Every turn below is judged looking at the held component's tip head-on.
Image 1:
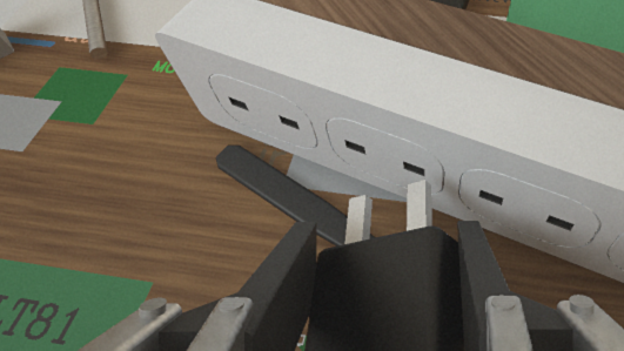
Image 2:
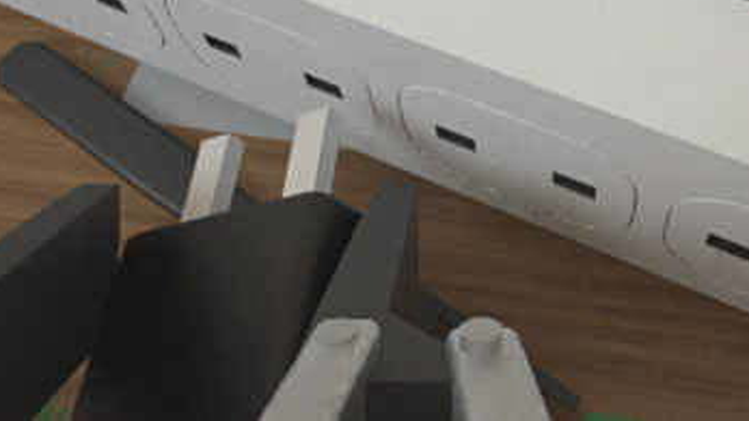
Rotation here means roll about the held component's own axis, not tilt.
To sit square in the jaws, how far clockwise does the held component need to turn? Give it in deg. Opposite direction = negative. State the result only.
-28
